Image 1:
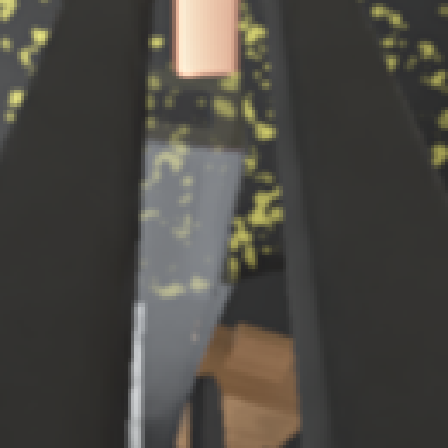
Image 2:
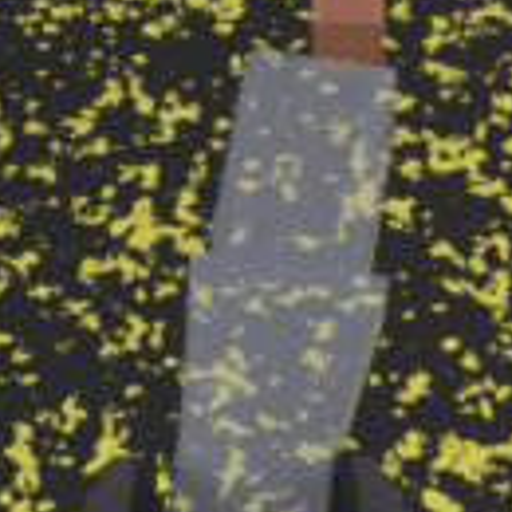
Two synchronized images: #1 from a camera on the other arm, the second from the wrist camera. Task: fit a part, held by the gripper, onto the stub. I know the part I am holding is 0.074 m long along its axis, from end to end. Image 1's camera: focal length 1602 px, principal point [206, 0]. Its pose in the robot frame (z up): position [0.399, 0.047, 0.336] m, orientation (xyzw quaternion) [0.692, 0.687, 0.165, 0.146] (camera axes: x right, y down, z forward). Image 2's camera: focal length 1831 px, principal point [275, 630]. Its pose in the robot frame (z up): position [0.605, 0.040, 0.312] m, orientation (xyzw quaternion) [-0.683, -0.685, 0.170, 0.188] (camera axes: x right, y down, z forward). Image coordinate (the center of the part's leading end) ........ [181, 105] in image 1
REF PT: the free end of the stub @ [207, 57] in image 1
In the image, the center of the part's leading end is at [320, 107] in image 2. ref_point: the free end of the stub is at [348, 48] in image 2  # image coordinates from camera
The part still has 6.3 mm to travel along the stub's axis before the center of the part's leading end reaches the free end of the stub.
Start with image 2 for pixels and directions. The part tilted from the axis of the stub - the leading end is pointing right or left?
Right
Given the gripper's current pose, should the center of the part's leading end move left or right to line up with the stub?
Right
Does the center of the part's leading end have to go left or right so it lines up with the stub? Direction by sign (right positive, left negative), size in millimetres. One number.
2.7
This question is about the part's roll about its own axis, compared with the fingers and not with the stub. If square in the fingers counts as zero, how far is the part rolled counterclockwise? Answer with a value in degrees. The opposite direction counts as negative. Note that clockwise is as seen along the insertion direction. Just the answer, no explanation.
0.1
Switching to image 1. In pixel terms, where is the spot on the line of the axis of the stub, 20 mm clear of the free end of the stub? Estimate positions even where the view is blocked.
[206, 215]
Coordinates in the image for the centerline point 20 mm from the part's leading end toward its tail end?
[155, 252]
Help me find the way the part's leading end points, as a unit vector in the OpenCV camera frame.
[0.15, -0.85, -0.51]
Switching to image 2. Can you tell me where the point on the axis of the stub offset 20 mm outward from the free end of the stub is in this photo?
[352, 221]
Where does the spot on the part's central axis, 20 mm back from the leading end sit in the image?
[288, 287]
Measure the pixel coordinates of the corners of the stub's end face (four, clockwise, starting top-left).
[314, 22], [385, 22], [381, 72], [312, 72]
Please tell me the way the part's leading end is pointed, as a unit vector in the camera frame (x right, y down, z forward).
[0.15, -0.90, 0.40]
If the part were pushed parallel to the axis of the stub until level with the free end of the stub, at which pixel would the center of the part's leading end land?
[319, 54]
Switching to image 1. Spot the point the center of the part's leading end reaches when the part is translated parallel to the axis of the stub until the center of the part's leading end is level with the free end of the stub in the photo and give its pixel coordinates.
[180, 53]
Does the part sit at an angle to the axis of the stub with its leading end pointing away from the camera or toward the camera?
Toward
